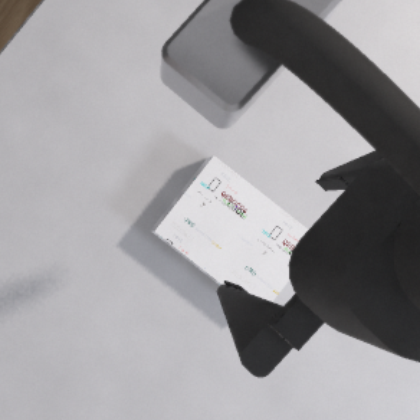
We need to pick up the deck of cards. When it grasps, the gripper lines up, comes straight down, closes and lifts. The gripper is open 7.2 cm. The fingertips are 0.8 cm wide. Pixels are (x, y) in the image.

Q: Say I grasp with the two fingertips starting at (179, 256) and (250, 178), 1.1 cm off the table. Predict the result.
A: It's held firmly, and lifts cleanly.
